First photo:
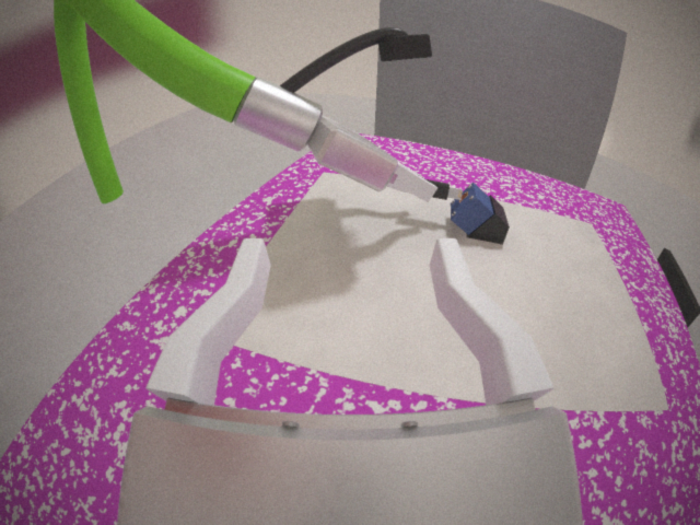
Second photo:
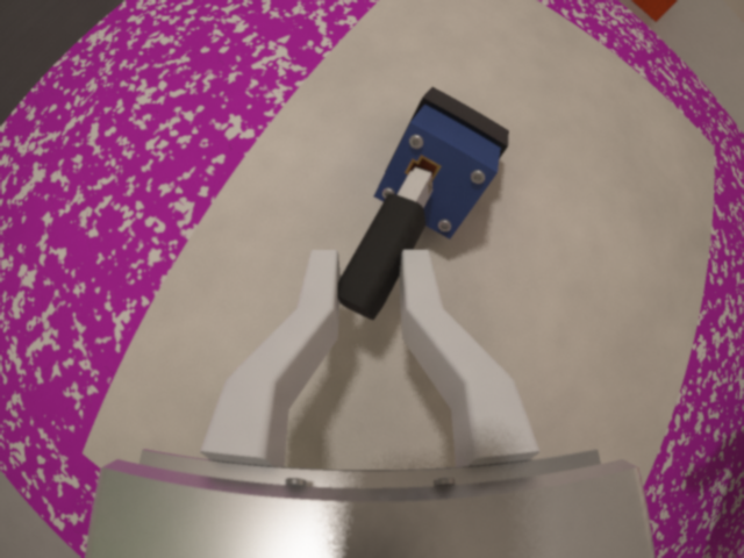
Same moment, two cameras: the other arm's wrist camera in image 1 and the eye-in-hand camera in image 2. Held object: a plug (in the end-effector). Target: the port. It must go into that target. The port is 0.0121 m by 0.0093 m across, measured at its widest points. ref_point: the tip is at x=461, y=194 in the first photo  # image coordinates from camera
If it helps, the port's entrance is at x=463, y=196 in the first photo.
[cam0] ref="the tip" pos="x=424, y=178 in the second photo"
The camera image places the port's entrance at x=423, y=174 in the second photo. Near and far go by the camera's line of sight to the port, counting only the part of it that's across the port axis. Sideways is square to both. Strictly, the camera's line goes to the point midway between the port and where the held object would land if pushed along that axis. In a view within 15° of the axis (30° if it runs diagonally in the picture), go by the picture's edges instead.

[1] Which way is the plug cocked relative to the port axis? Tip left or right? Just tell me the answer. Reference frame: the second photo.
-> right
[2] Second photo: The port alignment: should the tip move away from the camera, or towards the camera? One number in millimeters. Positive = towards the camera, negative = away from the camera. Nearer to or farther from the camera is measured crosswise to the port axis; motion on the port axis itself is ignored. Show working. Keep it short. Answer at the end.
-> The second photo: tip at x=424, y=178, port at x=423, y=174
The first photo: tip at x=461, y=194, port at x=463, y=196
Let g be the gap along the axis, d the offset away from the second photo's camera, and s the offset to the right in the second photo
s ≈ 1.2 mm
In the second photo it looks 1.4 mm out along the axis: 0.47 g + 0.88 d - 0.01 s = 1.4
In the first photo it looks 3.5 mm out along the axis: 0.93 g + 0.1 d - 0.35 s = 3.5
Solving: g = 4.3 mm, d = -0.7 mm
Answer: -0.7
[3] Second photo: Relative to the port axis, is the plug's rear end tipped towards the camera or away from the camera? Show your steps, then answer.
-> If it were straight, the plug would be seen about 28° from end-on
It's seen about 60° from end-on
Its rear end leans 60 - 28 = 32° away from the camera, so its tip points towards the camera
Answer: away
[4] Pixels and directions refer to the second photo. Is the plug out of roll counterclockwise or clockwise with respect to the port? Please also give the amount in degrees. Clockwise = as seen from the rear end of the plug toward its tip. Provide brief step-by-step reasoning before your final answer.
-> Across its tip, its midline runs from x=414, y=175 to x=434, y=182
Matched to the port, that would run from x=414, y=173 to x=434, y=184
So it's rolled about 21° counterclockwise
Answer: counterclockwise, 21°
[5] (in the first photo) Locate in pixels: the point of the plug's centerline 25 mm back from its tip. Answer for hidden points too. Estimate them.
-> x=439, y=190
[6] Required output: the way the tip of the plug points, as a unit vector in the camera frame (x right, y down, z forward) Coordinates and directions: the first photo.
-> [0.97, 0.19, -0.16]
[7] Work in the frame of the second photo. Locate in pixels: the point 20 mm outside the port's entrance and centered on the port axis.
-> x=411, y=197
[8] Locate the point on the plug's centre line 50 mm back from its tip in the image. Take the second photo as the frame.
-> x=363, y=291
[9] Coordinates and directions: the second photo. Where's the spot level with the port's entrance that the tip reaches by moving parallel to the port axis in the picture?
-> x=426, y=174
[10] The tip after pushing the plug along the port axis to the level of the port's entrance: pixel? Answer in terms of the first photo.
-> x=464, y=197
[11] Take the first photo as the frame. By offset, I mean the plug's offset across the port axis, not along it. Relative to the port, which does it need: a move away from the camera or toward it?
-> away
